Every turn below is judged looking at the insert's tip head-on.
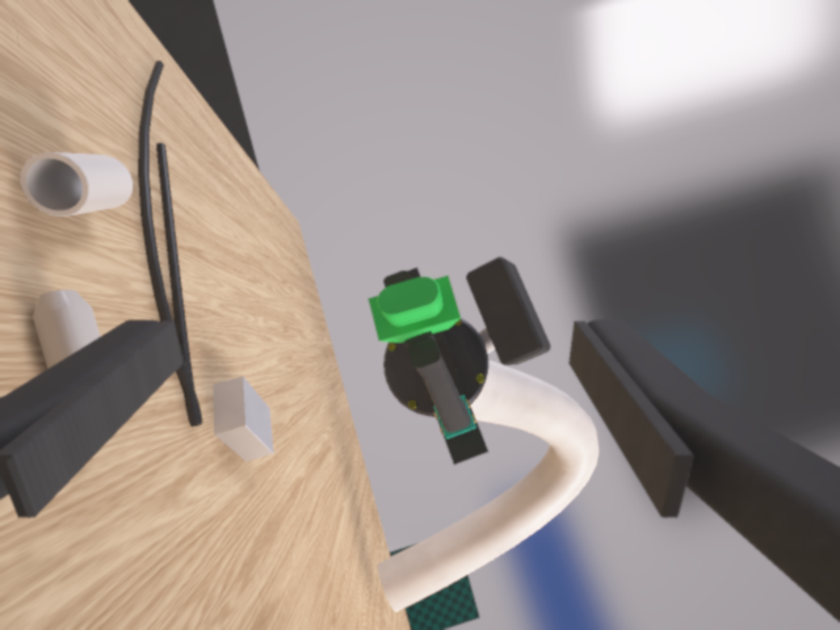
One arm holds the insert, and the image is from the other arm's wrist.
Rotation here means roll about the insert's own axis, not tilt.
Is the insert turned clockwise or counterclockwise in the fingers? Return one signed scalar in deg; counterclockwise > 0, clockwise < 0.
-5
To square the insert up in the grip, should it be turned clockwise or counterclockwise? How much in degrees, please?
5° counterclockwise
